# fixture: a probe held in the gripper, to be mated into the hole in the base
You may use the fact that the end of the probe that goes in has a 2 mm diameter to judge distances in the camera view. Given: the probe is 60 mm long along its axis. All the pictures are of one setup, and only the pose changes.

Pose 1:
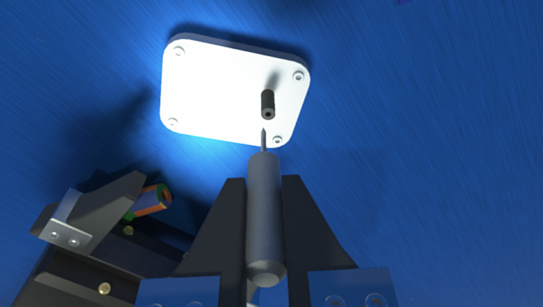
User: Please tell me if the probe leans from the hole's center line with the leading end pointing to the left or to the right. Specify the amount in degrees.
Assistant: 0°

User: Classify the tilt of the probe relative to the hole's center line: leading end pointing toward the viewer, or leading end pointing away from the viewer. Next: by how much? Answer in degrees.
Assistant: Away, 2°

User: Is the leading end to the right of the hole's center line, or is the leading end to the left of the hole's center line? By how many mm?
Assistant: Left, 1.9 mm

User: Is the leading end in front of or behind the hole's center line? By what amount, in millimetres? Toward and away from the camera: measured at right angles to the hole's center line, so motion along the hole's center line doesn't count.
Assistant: In front, 1.2 mm
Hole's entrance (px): (268, 114)

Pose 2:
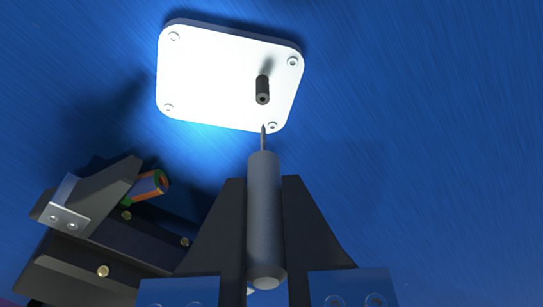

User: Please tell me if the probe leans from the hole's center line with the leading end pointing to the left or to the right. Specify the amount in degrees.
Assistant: 0°

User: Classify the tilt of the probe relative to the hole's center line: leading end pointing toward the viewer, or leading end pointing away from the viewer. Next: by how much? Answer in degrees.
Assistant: 0°

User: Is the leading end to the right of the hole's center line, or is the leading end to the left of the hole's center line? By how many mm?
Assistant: 0.0 mm

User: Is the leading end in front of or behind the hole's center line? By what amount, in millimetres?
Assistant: 0.0 mm
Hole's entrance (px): (262, 99)
